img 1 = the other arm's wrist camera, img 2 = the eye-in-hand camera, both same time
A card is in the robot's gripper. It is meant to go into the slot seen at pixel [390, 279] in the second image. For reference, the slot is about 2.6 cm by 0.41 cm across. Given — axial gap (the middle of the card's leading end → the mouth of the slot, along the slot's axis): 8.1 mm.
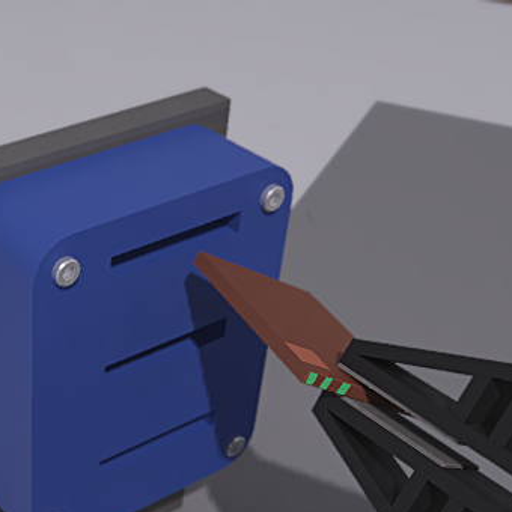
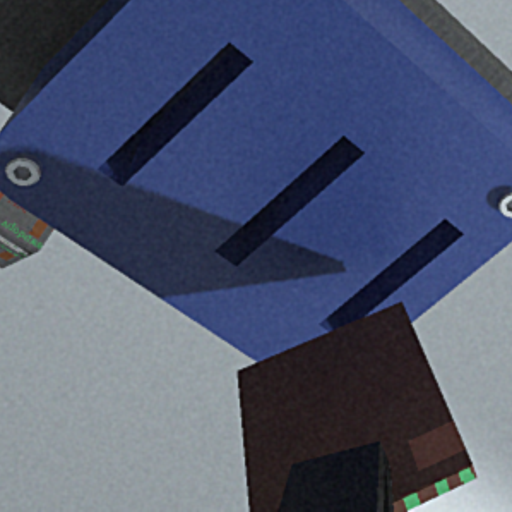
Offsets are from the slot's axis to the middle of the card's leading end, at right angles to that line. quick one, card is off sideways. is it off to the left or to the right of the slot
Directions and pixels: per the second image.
to the left

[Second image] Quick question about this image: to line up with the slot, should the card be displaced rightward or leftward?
It should be displaced rightward.

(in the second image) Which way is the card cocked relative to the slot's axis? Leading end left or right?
left

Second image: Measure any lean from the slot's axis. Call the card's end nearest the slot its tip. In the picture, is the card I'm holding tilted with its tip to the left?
Yes

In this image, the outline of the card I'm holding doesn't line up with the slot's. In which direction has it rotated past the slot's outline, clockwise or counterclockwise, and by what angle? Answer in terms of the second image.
Clockwise, 29.3°.

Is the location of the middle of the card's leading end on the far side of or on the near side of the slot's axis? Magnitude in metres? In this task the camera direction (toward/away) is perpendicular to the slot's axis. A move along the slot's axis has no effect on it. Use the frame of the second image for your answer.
far side, 0.0028 m

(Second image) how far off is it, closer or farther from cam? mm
farther, 2.8 mm

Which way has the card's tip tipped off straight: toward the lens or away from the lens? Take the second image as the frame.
Away from the lens, by 10.5°.

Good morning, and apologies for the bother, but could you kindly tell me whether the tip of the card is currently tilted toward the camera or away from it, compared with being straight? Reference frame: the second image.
Away
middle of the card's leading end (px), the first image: (252, 277)
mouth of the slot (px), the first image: (177, 244)
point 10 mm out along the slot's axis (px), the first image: (220, 272)
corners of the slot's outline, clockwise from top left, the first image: (111, 257), (241, 210), (238, 233), (109, 281)
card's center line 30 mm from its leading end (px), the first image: (358, 387)
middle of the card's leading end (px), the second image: (323, 340)
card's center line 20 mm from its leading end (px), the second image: (348, 441)
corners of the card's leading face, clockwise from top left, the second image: (236, 369), (401, 300), (405, 312), (241, 382)
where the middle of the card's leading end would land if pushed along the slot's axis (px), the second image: (324, 299)
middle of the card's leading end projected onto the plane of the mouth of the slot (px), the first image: (217, 255)
